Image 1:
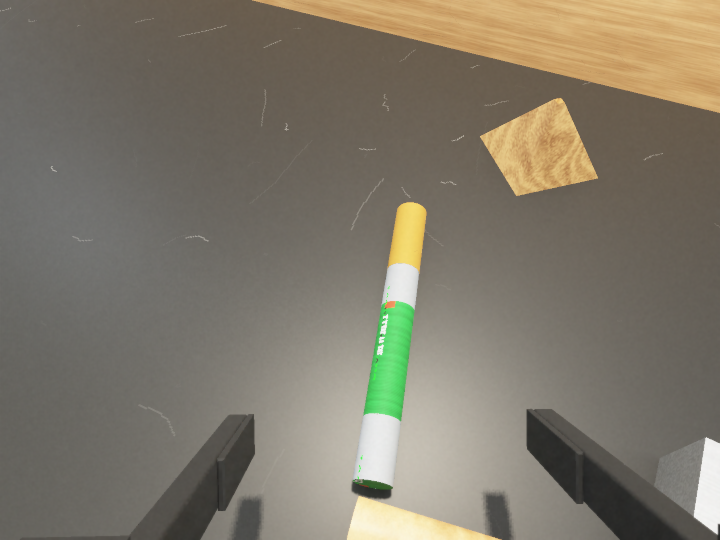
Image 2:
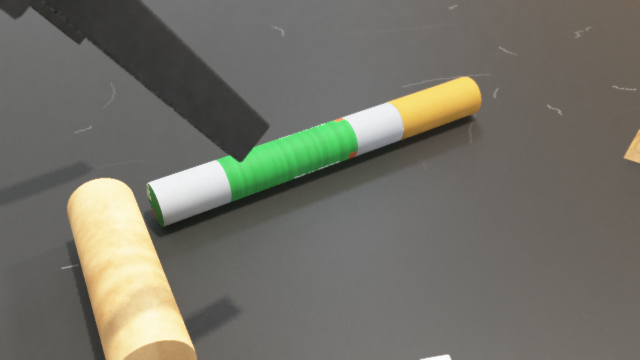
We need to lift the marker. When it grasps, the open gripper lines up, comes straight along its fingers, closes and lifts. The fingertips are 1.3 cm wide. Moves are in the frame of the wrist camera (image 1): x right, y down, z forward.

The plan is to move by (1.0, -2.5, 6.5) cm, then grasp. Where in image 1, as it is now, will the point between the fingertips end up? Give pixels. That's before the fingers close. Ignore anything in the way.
(404, 326)

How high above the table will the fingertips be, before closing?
1.8 cm

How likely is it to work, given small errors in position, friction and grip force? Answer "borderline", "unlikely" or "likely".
unlikely
